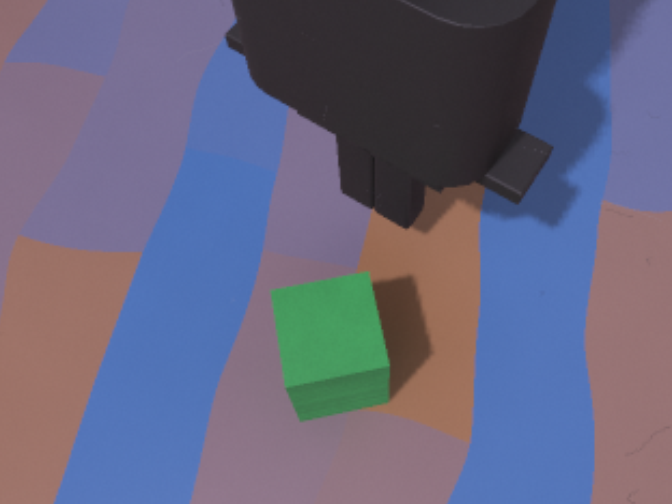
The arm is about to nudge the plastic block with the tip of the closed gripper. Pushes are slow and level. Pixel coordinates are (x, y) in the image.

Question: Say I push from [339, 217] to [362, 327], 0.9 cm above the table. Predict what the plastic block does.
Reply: It slides, and turns clockwise by about 35° (seen from above).

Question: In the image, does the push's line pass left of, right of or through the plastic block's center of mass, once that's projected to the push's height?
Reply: Right of it

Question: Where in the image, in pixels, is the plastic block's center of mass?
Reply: [332, 350]
